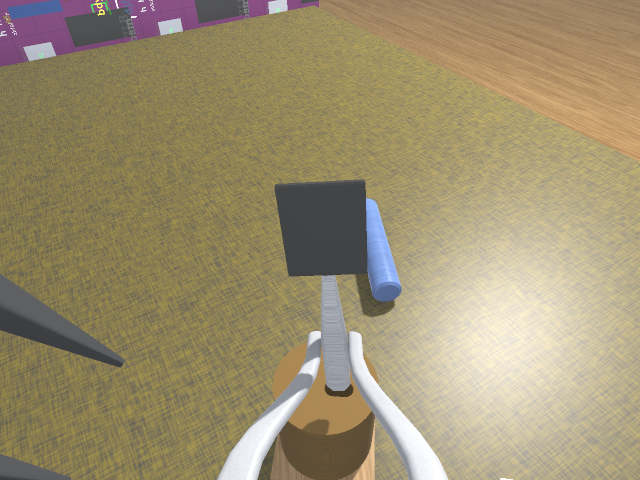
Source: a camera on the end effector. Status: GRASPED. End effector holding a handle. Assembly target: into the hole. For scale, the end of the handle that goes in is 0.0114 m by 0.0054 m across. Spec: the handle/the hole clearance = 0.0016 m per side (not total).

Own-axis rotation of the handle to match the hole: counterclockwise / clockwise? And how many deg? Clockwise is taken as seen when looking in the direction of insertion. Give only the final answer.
4 degrees clockwise
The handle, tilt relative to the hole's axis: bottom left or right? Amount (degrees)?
4 degrees right
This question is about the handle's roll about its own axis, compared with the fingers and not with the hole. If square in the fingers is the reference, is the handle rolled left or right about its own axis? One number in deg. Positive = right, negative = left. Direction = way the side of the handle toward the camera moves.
0
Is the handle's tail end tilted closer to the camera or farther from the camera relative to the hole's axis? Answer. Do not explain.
Farther
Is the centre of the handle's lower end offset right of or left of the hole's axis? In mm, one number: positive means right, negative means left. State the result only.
-0.1
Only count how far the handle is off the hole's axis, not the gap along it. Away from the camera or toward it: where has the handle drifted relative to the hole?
Toward it
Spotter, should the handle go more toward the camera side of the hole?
No
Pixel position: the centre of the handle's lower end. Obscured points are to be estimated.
(338, 388)
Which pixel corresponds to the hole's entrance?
(338, 388)
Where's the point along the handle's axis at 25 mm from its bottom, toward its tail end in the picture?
(335, 353)
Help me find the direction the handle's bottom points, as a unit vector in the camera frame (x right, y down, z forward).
[0.08, 0.79, 0.60]
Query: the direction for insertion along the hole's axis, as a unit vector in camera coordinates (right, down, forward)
[0.02, 0.74, 0.68]
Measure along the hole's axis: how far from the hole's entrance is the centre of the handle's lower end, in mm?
12.8 mm
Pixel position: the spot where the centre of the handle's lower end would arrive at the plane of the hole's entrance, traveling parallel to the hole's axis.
(338, 401)
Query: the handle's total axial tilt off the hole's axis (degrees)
6
